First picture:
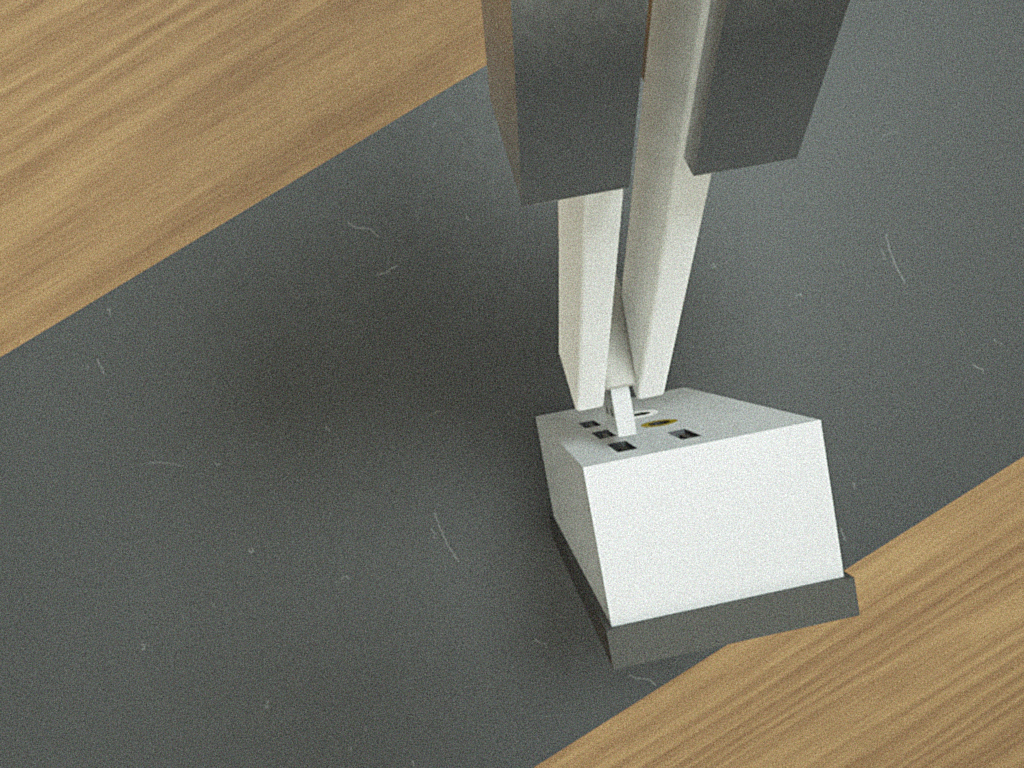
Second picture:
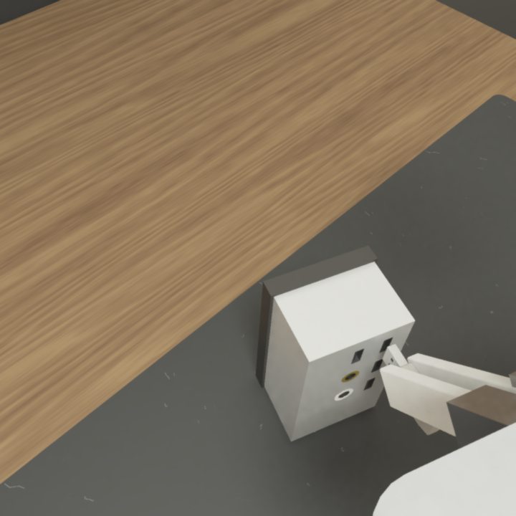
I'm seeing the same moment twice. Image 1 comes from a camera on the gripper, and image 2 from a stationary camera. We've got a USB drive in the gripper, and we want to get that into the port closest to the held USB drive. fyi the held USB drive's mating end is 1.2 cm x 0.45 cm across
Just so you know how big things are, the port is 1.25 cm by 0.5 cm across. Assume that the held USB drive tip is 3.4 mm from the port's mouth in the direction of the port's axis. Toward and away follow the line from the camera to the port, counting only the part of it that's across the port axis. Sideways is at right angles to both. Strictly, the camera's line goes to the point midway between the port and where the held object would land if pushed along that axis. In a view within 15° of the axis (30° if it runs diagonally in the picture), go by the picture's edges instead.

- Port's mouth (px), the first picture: (621, 446)
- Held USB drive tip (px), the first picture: (622, 432)
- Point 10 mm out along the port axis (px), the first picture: (614, 406)
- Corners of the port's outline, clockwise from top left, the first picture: (606, 444), (625, 440), (638, 448), (617, 452)
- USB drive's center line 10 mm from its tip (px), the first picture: (615, 392)
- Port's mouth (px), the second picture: (385, 345)
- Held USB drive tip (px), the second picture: (388, 351)
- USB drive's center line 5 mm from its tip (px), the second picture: (394, 359)
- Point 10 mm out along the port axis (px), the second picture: (396, 362)
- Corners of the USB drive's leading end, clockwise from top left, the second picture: (387, 346), (395, 343), (389, 355), (382, 358)
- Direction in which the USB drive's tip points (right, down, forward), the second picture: [-0.40, -0.74, 0.55]
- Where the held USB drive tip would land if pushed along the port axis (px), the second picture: (384, 345)
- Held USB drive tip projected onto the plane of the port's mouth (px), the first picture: (624, 446)

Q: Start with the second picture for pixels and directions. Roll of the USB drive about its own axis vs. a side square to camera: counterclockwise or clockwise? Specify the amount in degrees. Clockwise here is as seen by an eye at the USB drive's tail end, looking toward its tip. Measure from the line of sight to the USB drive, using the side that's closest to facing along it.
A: 25.9° clockwise

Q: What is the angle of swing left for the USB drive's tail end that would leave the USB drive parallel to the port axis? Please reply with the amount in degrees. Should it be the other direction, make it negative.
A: 0.0

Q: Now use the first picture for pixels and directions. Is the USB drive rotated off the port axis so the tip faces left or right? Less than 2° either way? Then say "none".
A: none
